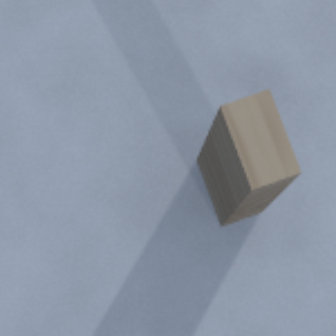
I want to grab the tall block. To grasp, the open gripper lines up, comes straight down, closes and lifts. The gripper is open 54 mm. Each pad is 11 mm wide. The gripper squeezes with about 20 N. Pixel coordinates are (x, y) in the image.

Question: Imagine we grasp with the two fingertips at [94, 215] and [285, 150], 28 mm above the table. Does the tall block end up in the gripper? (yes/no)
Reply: yes
